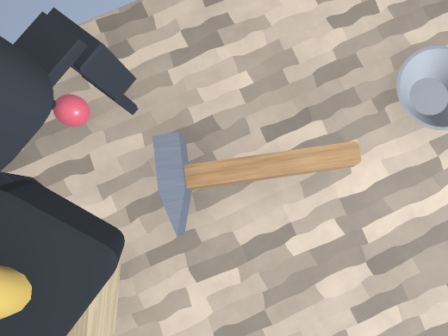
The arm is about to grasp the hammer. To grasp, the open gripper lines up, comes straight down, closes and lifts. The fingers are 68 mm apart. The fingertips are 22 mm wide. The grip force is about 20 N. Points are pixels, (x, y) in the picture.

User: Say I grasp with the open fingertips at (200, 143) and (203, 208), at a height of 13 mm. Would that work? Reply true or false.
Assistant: true
